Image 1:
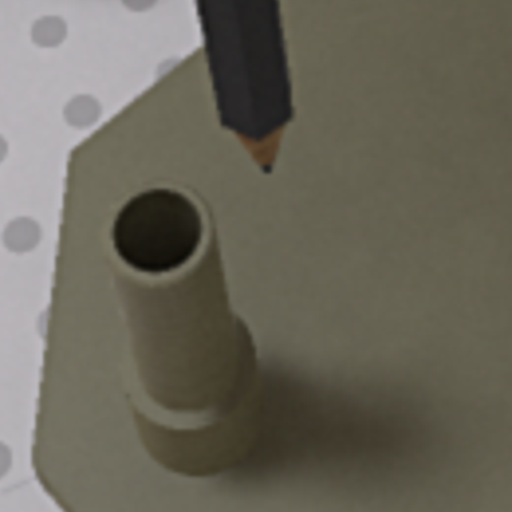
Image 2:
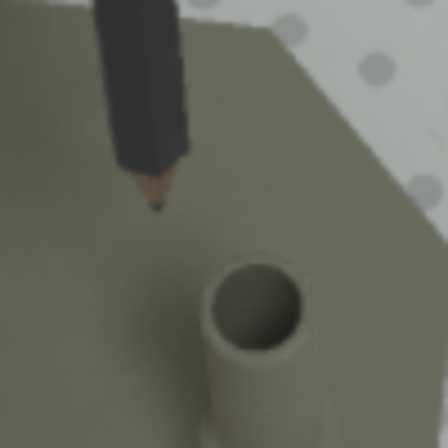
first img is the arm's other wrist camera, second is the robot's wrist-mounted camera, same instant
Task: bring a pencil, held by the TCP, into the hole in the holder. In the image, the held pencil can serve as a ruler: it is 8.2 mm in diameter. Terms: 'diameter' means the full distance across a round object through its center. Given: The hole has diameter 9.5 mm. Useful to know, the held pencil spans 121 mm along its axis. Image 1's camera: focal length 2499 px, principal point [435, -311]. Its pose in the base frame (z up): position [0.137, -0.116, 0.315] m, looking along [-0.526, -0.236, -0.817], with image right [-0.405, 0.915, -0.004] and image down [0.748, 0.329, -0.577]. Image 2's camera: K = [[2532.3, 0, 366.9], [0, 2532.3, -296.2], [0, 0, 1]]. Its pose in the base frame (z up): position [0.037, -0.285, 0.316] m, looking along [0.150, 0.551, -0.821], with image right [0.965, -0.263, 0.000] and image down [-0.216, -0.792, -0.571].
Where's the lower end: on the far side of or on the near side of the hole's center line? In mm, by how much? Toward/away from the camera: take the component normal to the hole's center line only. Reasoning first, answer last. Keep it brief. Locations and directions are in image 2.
Image 2: lower end at [157, 209], hole at [257, 307]
Image 1: lower end at [267, 170], hole at [157, 230]
Let g be the gap along the axis, d the offset away from image 2's camera, and s the offset to the right in image 2
s ≈ -8.8 mm
In image 2 it looks 10.8 mm out along the axis: 0.37 g + 0.93 d + 0.04 s = 10.8
In image 1 it looks 3.1 mm out along the axis: 0.4 g - 0.66 d - 0.64 s = 3.1
Solving: g = 8.1 mm, d = 8.8 mm
Answer: far side, 8.8 mm
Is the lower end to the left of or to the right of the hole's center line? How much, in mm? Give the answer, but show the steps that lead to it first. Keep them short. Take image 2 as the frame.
Lower end at [157, 209], hole at [257, 307]
Gap along the axis ≈ 8.1 mm
Pushed straight in, it lands at [162, 240]
Its miss has a component of 84.9 px left
Scale that way ≈ 9.64 px/mm
Offset = 84.9 / 9.64 = 8.8 mm
Answer: left, 8.8 mm
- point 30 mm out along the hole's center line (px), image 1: [128, 106]
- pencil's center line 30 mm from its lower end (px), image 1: [245, 42]
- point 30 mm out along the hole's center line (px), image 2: [245, 187]
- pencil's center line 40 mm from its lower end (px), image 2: [136, 26]
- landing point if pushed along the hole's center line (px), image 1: [272, 202]
